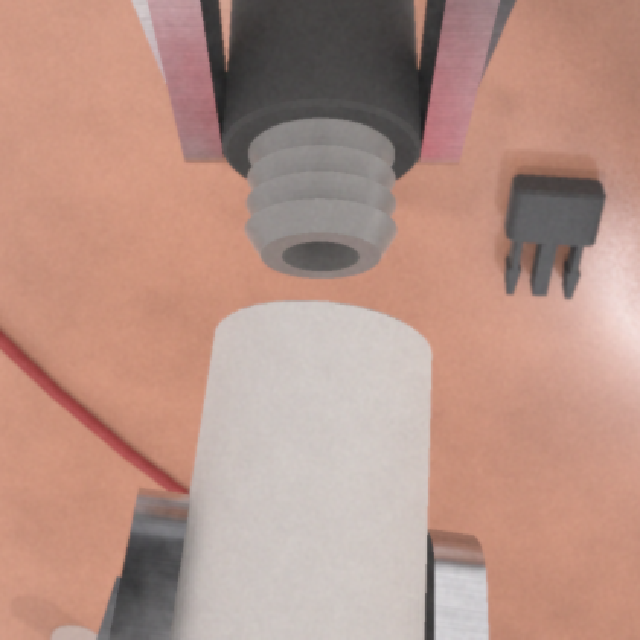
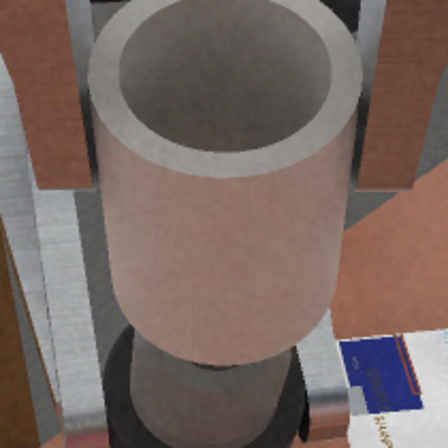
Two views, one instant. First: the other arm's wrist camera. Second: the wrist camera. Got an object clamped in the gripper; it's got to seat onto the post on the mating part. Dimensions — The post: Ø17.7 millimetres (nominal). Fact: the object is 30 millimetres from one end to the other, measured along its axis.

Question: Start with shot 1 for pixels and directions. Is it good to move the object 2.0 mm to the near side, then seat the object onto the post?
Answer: No. That move goes the wrong way. Tilt the object's tail end 5 deg right and 5 deg to the far side, pivoting on its leading end. Move the object 2.0 mm to the far side. Then guide it straight on.
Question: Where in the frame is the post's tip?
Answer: (320, 257)
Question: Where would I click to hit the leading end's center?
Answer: (322, 345)
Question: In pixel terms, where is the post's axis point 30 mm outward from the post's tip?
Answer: (318, 534)
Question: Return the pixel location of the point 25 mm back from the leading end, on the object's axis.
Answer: (299, 596)
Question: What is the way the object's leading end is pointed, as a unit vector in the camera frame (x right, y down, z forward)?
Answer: [0.10, -0.84, 0.53]
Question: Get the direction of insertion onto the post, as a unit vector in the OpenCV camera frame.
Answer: [0.02, -0.89, 0.46]
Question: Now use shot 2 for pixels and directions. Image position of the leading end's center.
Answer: (224, 268)
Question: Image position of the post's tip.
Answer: (215, 334)
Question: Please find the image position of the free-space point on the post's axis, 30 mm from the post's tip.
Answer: (245, 185)
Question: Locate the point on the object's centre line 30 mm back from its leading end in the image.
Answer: (225, 72)
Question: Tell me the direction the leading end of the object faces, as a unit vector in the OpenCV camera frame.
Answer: [0.00, 0.59, 0.81]
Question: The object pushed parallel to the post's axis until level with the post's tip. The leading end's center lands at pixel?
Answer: (214, 318)
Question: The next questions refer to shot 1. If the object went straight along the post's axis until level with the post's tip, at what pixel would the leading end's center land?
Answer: (323, 250)
